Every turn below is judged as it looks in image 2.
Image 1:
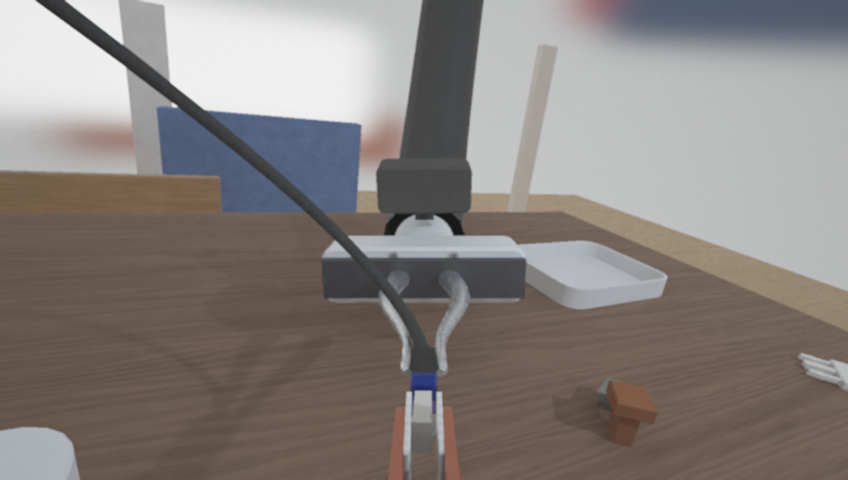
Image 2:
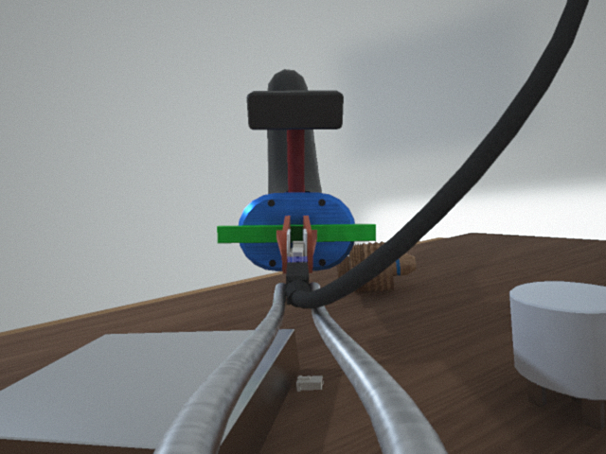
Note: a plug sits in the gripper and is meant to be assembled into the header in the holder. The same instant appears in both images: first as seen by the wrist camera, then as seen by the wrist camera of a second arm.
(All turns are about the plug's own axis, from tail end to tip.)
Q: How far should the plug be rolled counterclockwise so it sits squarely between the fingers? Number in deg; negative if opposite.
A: 0
